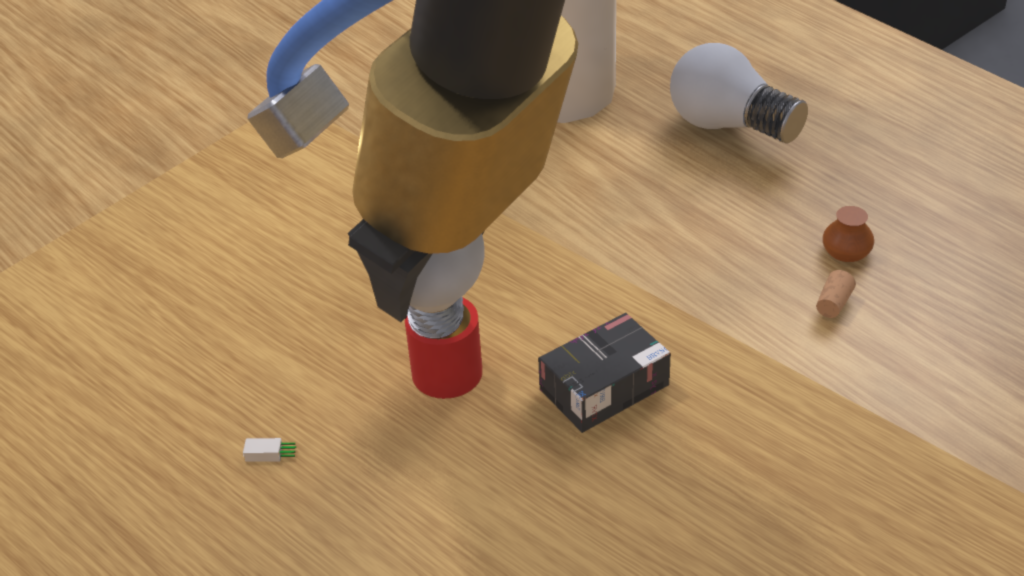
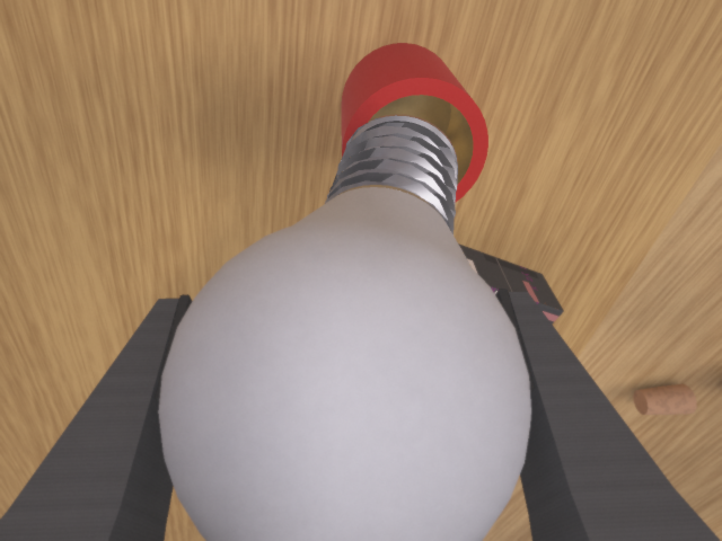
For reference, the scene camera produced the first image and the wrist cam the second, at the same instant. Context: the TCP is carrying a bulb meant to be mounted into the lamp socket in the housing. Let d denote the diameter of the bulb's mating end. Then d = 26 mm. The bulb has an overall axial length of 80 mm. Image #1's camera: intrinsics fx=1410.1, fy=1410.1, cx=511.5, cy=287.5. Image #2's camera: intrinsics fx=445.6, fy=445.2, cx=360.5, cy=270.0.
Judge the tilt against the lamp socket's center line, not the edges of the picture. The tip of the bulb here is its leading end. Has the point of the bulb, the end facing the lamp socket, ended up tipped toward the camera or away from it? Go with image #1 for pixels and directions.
Away from it

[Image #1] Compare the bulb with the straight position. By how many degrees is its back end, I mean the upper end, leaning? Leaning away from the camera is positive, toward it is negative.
-17°

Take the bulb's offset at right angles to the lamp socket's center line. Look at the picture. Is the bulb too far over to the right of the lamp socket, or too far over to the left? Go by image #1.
left

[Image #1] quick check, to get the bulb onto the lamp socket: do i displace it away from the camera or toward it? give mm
away from the camera, 3.0 mm
